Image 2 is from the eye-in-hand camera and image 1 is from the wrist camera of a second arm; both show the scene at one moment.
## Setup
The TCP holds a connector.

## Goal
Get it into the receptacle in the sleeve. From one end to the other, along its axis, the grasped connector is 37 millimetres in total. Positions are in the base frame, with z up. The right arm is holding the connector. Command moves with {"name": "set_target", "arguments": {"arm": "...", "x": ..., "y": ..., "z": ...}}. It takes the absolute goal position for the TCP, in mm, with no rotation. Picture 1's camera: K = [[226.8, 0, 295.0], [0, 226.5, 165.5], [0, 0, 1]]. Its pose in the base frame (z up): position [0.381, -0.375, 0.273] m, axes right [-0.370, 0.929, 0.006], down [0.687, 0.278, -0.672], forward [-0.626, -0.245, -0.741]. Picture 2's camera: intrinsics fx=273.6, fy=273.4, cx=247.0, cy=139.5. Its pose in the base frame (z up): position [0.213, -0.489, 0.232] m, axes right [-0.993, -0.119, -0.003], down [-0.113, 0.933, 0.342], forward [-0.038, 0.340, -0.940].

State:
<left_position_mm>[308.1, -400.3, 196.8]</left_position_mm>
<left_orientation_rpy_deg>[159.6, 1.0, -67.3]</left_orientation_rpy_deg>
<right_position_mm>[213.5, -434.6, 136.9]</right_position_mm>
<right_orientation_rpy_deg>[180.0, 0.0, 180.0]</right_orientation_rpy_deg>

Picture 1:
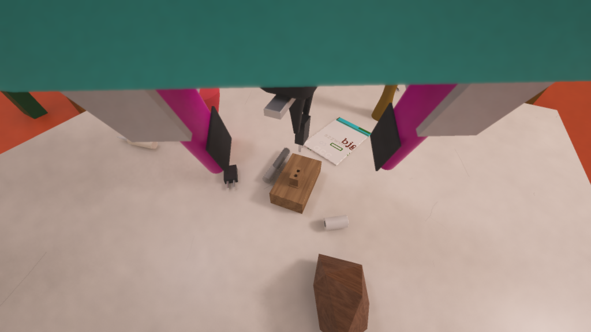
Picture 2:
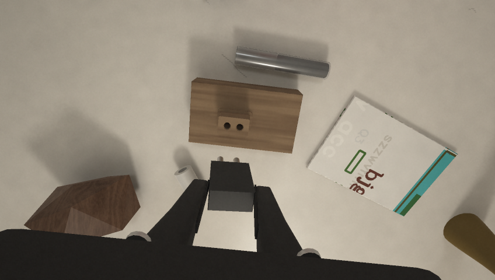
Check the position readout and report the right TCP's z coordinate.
136.9
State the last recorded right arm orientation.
[180.0, 0.0, 180.0]
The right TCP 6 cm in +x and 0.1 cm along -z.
{"name": "set_target", "arguments": {"arm": "right", "x": 273.5, "y": -434.6, "z": 135.9}}
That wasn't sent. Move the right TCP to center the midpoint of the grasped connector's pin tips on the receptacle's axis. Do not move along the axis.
{"name": "set_target", "arguments": {"arm": "right", "x": 213.6, "y": -439.1, "z": 136.9}}
